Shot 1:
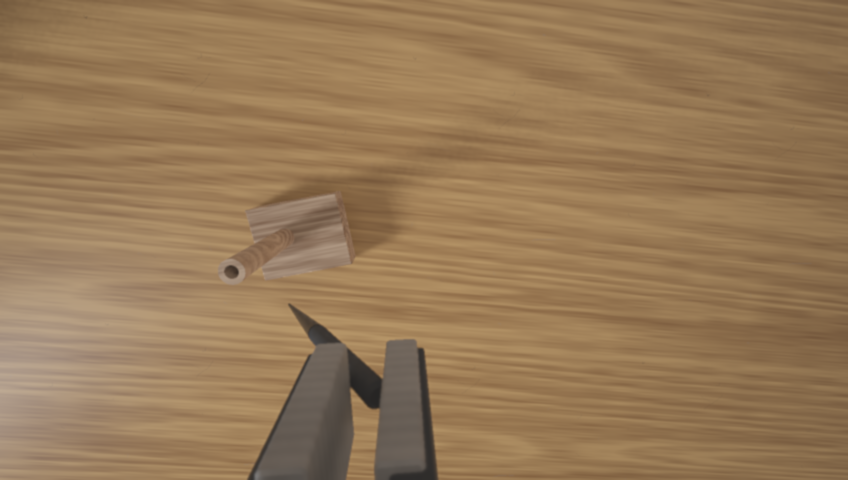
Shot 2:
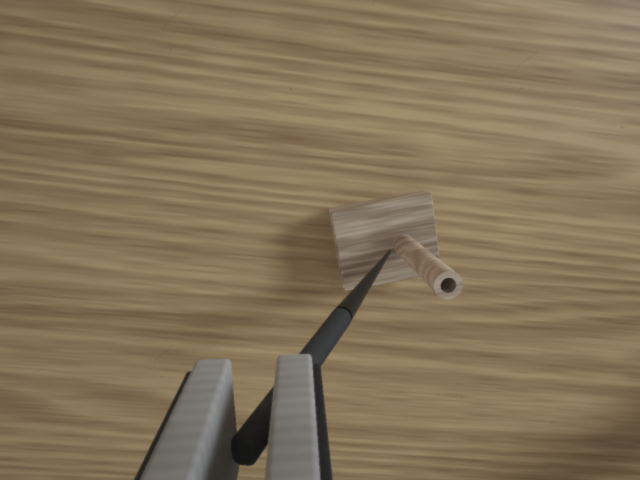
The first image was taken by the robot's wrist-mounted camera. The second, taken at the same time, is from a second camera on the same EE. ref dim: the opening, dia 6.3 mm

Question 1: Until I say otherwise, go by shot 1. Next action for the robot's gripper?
Swing the held dropper's back end 26° left and 9° toward the bottom of the picture, pivoting on its tip. Move the held dropper 23.8 mm left and 14.5 mm toward the top of the picture. Then guide it straight in.

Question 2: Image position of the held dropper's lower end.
[289, 304]

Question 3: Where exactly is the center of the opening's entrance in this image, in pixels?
[231, 272]

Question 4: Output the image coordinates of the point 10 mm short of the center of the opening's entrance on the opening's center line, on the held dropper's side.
[220, 279]

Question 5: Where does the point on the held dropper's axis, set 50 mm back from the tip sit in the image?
[316, 332]

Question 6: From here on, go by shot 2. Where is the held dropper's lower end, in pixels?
[390, 250]

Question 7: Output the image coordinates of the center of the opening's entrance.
[448, 285]

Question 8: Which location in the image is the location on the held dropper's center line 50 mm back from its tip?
[343, 314]

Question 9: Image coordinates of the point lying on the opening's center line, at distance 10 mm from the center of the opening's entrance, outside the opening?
[457, 293]

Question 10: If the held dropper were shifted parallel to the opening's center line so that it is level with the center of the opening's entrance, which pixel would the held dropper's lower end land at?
[389, 249]

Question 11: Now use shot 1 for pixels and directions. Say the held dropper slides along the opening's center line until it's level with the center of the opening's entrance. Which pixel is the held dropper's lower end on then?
[290, 303]
